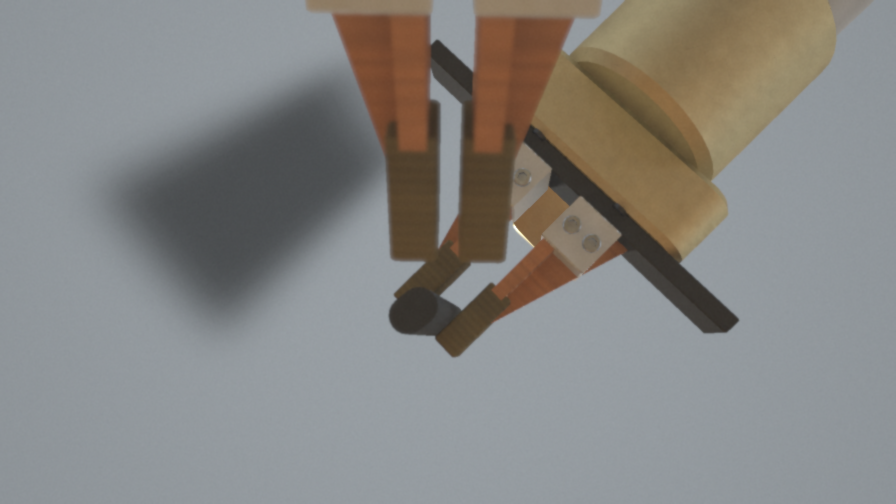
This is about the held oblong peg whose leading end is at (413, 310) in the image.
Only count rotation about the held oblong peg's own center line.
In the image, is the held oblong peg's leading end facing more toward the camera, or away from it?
Toward

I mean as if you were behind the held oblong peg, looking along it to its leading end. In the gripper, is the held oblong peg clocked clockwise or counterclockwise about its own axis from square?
Counterclockwise
